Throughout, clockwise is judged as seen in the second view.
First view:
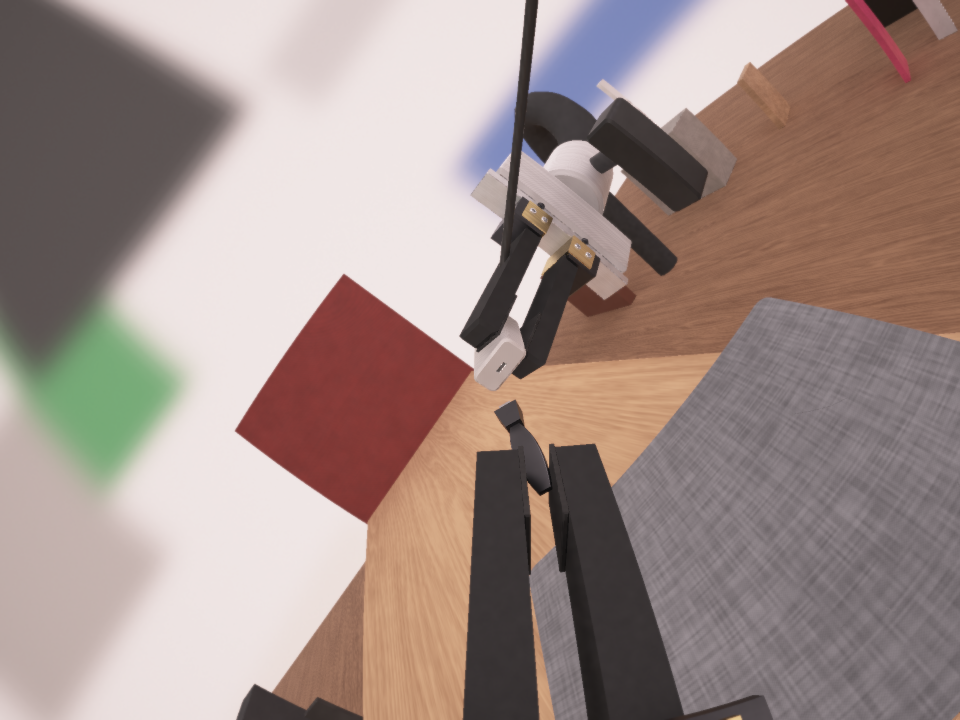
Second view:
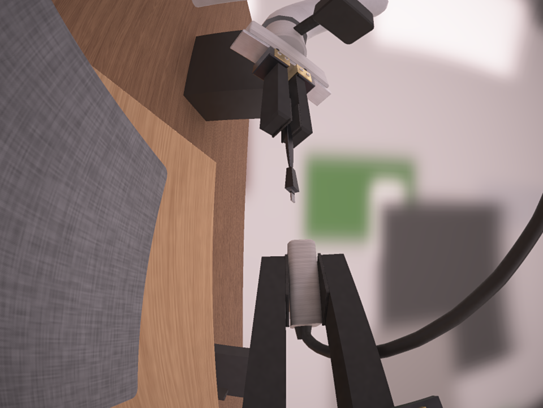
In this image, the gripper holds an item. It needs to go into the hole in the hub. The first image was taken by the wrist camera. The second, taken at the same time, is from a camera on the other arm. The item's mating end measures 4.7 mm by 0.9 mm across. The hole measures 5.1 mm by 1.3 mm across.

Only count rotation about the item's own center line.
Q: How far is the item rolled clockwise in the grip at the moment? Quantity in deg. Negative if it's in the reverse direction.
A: +25
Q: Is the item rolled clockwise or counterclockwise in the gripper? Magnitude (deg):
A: Clockwise, 25°
